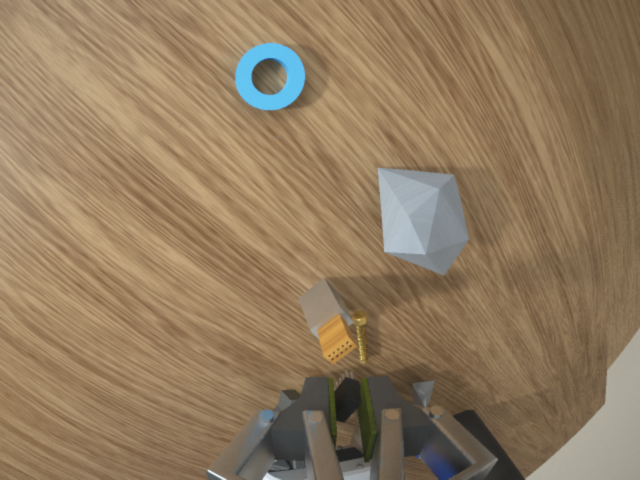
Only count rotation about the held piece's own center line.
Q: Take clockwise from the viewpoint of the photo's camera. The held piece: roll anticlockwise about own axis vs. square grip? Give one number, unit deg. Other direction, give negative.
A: -25
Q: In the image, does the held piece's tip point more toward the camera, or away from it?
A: away
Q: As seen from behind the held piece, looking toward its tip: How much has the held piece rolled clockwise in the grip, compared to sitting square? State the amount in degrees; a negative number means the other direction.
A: 25
